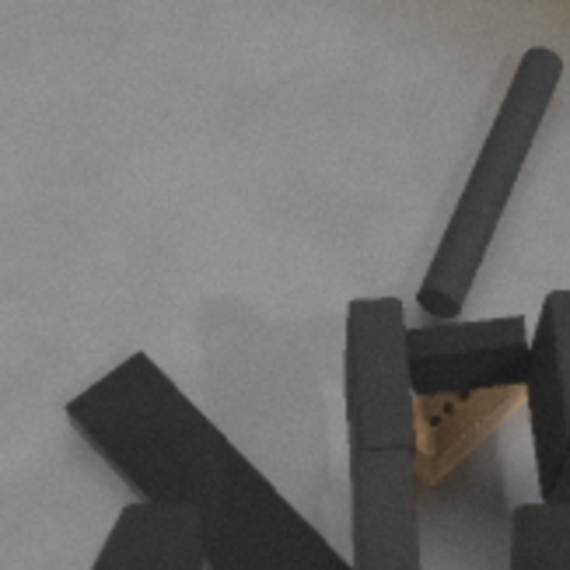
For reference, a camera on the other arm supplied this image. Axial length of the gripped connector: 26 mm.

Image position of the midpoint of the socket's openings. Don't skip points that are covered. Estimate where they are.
[464, 395]

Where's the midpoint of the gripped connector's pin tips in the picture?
[472, 388]

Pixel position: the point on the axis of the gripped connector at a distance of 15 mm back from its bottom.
[467, 359]

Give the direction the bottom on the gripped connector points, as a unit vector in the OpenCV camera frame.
[0.14, 0.24, 0.96]

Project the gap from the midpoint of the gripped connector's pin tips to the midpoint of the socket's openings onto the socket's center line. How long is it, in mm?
2.5 mm

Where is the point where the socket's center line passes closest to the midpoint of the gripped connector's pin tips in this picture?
[465, 388]

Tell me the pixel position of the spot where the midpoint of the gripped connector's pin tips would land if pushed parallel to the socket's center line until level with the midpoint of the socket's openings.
[471, 395]

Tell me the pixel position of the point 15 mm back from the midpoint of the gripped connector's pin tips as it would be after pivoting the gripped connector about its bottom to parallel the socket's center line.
[483, 343]

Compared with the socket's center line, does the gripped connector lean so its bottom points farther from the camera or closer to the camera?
Farther

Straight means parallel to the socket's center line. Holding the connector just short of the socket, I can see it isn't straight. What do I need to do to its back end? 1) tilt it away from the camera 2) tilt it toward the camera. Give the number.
1

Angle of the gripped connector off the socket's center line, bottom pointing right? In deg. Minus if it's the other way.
7.2

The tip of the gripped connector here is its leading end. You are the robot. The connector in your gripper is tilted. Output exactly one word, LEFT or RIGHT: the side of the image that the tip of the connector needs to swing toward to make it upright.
LEFT

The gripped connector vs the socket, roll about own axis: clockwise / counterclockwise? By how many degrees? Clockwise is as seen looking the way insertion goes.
40.6° clockwise

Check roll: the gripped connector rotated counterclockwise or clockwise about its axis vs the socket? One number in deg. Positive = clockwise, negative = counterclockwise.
40.6

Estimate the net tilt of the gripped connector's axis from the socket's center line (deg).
14.7
